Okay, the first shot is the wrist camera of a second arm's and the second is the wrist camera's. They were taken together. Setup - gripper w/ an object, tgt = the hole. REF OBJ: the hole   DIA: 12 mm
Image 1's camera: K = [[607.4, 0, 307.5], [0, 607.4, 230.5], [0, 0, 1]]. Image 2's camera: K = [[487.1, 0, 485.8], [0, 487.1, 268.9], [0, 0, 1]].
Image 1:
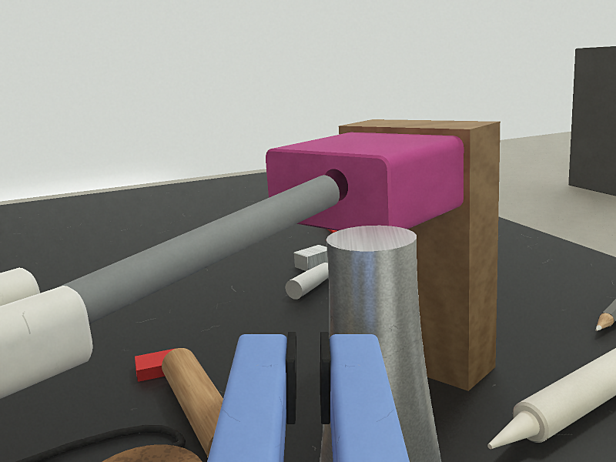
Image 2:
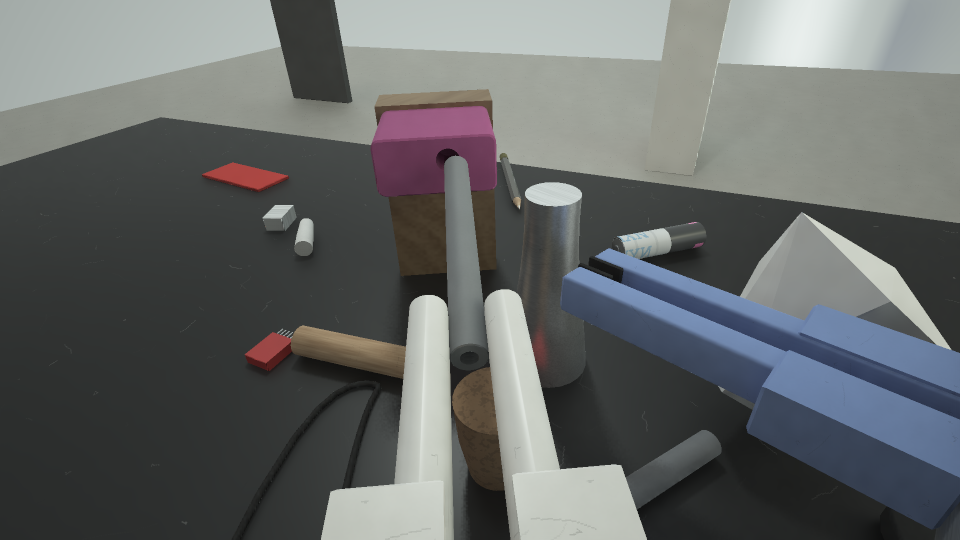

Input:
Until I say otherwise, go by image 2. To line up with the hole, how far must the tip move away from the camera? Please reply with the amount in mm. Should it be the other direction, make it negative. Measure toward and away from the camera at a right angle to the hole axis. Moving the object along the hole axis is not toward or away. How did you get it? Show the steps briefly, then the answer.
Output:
Image 2: tip at (456, 166), hole at (448, 160)
Image 1: tip at (326, 190), hole at (335, 185)
Let g be the gap along the axis, d the offset away from image 2's camera, and s the offset to the right in image 2
s ≈ 3.7 mm
In image 2 it looks 3.1 mm out along the axis: 0.35 g + 0.94 d - 0.02 s = 3.1
In image 1 it looks 3.5 mm out along the axis: 0.66 g + 0.24 d - 0.71 s = 3.5
Solving: g = 9.3 mm, d = -0.1 mm
Answer: 0.1
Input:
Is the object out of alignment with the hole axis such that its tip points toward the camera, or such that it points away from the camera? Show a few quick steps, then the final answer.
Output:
If it were straight, the object would be seen about 21° from end-on
It's seen about 27° from end-on
Its back end leans 27 - 21 = 6° away from the camera, so its tip points toward the camera
Answer: Toward
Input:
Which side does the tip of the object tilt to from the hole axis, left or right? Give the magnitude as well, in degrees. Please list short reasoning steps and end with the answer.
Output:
Tip at (456, 166)
50 mm back along its center line: (460, 224)
If it were straight, that would be at (459, 213)
The difference has a component of 0.2 px right
At about 2.52 px/mm, that's 0.2 / 2.52 = 0.1 mm
Its back end leans asin(0.1 / 50) = 0° that way
Answer: 0 degrees
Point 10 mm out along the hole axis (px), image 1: (317, 190)
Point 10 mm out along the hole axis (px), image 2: (448, 167)
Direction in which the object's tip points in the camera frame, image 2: [-0.08, -0.62, 0.78]
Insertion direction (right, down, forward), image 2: [-0.08, -0.55, 0.83]
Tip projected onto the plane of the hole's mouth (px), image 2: (455, 159)
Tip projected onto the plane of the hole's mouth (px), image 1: (343, 185)
